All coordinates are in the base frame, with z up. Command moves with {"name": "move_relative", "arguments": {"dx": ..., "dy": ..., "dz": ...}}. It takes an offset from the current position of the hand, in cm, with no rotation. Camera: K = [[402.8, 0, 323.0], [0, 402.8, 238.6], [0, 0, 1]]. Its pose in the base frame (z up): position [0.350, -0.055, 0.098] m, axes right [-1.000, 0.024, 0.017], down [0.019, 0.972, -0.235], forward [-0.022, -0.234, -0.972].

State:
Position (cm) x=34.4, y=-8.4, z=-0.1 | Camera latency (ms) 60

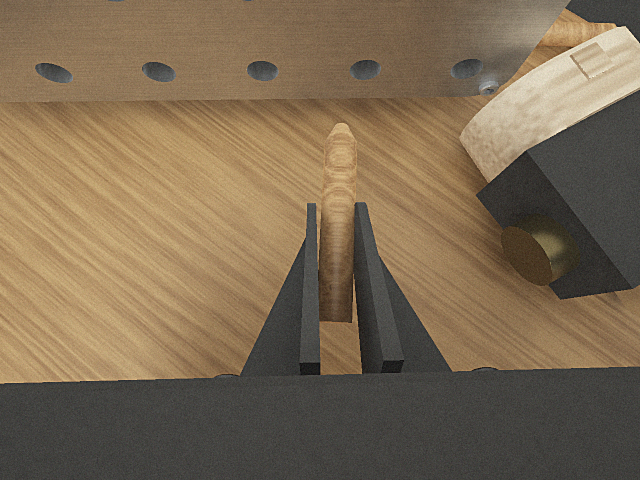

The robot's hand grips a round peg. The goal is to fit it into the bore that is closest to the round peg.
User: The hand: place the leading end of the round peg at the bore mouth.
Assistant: {"name": "move_relative", "arguments": {"dx": -0.8, "dy": -2.0, "dz": -0.4}}

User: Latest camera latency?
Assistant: 60 ms

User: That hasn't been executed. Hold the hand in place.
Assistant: {"name": "move_relative", "arguments": {"dx": 0.0, "dy": 0.0, "dz": 0.0}}
